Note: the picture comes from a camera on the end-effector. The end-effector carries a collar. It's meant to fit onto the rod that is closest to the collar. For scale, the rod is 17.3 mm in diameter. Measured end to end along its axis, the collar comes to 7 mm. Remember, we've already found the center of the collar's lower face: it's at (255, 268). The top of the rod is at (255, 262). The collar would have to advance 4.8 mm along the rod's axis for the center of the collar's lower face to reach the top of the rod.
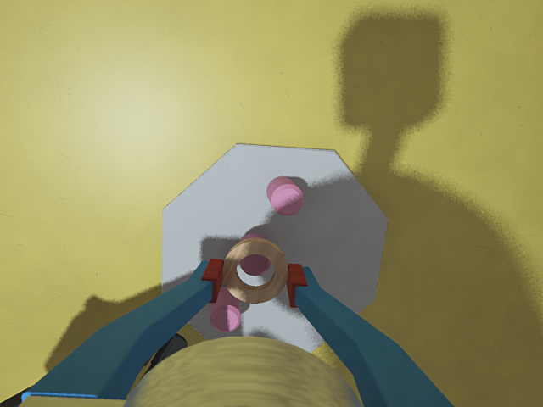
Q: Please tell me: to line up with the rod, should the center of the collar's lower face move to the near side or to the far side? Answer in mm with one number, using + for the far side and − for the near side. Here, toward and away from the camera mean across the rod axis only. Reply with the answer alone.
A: -0.7

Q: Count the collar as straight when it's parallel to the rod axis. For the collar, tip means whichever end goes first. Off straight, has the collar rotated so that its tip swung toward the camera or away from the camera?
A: Away from the camera

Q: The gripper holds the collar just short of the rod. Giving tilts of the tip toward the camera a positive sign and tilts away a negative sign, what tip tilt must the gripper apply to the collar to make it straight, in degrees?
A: +6°
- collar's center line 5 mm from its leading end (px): (255, 271)
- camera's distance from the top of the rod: 19.4 cm
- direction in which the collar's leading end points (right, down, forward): [-0.02, -0.17, 0.98]
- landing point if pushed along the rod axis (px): (254, 264)
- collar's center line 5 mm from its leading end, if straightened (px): (256, 272)
